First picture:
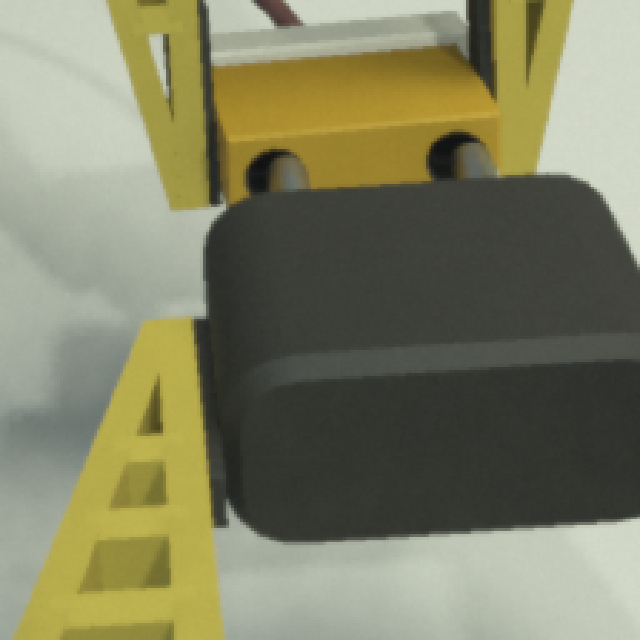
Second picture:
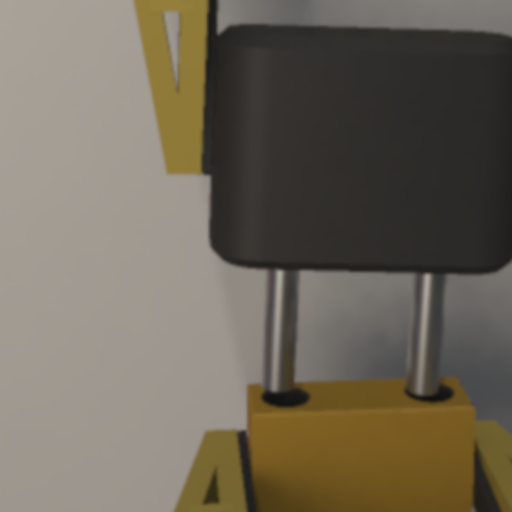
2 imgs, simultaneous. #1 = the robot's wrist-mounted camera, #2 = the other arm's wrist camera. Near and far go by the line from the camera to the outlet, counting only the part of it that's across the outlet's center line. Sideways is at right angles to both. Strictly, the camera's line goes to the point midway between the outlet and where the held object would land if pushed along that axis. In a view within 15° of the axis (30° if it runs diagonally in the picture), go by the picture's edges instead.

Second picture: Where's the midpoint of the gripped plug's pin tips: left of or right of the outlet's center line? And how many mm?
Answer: 1.0 mm left
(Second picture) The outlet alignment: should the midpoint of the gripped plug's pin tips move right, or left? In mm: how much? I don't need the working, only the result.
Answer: 1.0 mm right
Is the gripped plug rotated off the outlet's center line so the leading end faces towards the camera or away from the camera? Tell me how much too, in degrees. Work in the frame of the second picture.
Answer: 4 degrees towards
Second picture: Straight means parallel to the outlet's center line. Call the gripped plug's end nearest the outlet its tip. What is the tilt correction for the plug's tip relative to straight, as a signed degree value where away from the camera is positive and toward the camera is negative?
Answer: +4°
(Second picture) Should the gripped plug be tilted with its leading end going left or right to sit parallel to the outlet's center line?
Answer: right
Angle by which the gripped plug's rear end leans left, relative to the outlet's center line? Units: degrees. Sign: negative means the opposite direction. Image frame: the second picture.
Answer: -3
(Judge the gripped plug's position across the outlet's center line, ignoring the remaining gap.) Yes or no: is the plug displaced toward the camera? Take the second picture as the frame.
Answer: Yes
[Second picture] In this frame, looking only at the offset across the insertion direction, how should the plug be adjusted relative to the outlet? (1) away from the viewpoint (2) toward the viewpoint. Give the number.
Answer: 1
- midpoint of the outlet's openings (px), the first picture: (366, 168)
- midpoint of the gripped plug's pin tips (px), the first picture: (378, 166)
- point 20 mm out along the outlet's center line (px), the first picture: (408, 260)
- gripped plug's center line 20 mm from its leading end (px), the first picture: (409, 270)
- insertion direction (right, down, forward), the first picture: [-0.08, -0.28, 0.96]
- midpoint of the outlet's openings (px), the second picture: (357, 394)
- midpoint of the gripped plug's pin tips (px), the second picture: (349, 390)
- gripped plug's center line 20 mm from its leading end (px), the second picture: (358, 242)
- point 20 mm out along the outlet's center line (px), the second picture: (358, 250)
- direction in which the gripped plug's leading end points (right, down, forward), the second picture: [-0.03, 0.98, 0.18]
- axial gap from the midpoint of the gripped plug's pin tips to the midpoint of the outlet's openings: 0.9 mm
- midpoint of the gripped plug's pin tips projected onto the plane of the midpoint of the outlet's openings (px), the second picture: (349, 396)
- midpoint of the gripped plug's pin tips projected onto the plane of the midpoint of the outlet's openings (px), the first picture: (376, 162)
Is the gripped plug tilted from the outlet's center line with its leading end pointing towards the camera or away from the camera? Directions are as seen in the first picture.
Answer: towards
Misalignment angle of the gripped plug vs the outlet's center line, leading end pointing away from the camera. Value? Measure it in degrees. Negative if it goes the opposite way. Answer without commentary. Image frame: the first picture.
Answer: -2
